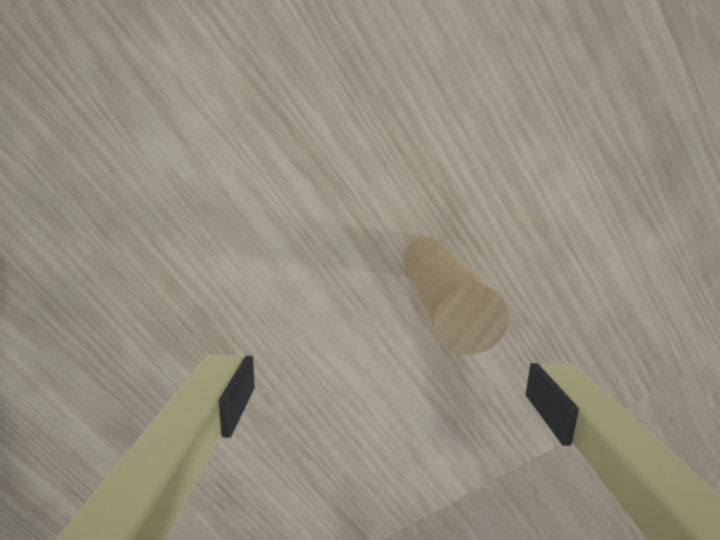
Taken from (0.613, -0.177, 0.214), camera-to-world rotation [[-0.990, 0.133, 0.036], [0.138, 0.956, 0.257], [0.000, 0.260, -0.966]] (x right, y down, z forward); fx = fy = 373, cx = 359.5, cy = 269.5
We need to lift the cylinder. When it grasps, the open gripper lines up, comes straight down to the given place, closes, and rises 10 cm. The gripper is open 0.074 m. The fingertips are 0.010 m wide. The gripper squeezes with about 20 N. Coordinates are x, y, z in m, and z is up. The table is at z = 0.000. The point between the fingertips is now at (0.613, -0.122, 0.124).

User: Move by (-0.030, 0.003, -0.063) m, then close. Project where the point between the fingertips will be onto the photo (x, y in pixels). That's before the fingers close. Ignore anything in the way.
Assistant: (449, 294)

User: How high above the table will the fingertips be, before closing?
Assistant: 0.061 m

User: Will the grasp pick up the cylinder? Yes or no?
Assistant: Yes

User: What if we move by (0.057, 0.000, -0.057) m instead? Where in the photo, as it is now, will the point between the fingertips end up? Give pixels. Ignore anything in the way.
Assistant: (246, 320)

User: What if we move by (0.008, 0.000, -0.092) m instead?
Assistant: (361, 280)

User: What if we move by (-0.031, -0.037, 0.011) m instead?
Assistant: (518, 232)

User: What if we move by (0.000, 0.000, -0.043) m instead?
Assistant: (382, 315)
